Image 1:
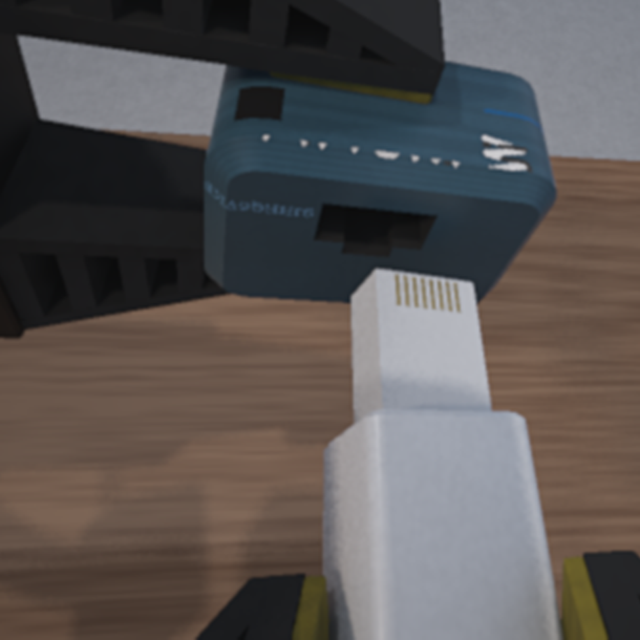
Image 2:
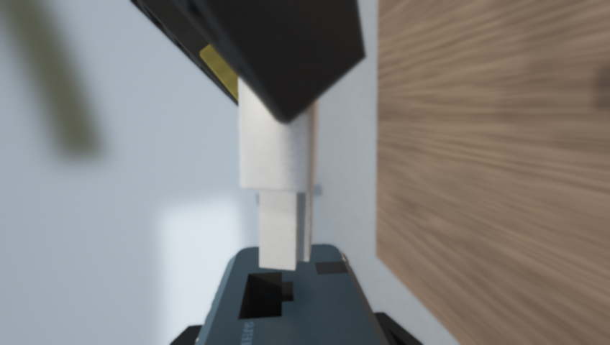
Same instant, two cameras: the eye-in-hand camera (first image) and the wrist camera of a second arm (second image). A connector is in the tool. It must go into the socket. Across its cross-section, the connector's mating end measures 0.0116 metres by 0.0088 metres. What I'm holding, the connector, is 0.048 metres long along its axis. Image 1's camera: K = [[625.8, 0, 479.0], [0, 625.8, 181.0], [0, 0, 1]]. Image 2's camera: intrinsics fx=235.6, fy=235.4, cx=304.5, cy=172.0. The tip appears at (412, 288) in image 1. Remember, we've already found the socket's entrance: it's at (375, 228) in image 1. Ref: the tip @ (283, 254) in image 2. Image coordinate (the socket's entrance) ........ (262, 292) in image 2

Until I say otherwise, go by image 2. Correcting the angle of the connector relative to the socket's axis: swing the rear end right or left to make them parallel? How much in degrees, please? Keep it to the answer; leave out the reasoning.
Left, 1°
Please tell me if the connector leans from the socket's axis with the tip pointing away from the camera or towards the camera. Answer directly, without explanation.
Towards
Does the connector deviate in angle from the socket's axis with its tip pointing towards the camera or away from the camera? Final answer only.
Towards
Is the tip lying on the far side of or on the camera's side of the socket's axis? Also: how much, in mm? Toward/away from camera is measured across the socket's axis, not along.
Far side, 4.7 mm
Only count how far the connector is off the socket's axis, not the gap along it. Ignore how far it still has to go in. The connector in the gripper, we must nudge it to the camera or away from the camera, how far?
To the camera, 4.7 mm.
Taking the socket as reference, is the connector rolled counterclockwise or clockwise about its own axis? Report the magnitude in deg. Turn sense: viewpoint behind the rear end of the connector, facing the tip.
Clockwise, 12°
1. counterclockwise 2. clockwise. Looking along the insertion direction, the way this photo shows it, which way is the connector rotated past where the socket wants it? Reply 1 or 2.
2
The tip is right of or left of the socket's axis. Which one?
Right
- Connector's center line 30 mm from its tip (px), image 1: (440, 616)
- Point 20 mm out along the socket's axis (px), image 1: (375, 417)
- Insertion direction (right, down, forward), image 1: [-0.10, -0.79, 0.61]
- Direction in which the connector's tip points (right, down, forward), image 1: [-0.14, -0.81, 0.57]
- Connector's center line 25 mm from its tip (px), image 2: (284, 130)
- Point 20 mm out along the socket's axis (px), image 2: (259, 189)
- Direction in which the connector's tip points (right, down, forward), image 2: [-0.02, 0.99, 0.15]
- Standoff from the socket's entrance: 4.8 mm
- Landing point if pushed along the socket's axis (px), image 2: (283, 274)
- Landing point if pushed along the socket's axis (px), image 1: (410, 251)
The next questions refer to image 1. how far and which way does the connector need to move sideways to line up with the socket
3.9 mm left
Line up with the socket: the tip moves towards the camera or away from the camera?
Towards
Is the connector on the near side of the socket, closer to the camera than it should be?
No
